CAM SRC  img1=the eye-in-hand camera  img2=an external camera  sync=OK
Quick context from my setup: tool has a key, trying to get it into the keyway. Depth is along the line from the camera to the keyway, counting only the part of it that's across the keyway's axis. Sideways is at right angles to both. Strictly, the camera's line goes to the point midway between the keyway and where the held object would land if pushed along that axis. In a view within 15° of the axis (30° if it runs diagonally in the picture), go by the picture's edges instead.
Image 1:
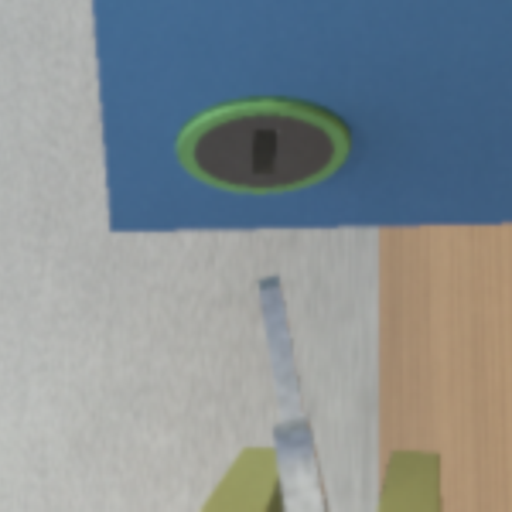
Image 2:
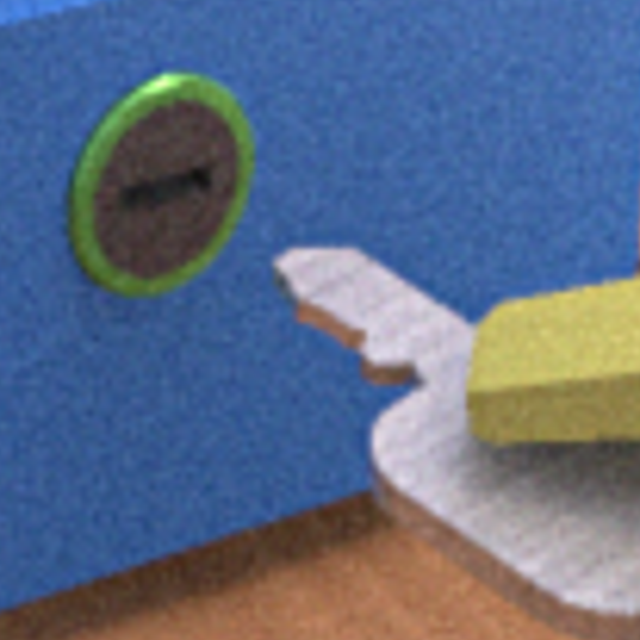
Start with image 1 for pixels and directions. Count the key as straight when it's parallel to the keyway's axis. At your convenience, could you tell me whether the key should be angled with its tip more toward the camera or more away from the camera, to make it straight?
Toward

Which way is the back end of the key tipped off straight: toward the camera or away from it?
The back end is tipped toward the camera.

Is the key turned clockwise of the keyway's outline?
No.

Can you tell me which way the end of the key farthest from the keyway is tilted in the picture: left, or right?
Right

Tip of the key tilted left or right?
Left

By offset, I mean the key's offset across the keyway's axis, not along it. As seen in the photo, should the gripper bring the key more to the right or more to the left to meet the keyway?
It should bring it more to the left.

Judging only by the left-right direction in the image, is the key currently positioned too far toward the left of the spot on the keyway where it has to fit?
No

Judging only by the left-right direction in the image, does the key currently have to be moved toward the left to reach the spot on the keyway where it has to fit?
Yes
